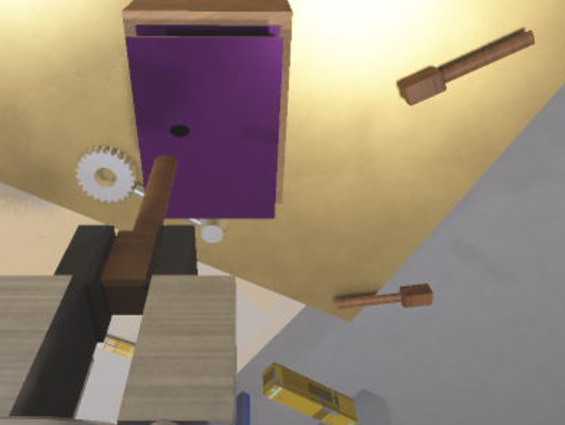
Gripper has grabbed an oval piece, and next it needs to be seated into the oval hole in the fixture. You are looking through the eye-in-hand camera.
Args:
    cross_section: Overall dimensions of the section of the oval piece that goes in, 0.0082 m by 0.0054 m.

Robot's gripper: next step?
Move the oval piece 0.0018 m to the right and 0.0055 m away from the viewer. Then guide it straight in.
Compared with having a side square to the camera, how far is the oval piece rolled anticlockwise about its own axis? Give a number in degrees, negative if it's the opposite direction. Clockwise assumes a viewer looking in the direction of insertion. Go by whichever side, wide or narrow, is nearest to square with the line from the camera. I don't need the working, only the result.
18.9
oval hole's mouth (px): (179, 131)
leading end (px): (166, 161)
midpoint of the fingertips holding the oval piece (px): (140, 253)
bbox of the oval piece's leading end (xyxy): [154, 155, 177, 168]
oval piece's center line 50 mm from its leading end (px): (142, 248)
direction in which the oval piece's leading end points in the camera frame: [0.00, -0.59, 0.81]
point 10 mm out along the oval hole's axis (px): (177, 140)
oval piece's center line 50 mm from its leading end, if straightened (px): (142, 244)
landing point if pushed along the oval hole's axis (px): (179, 118)
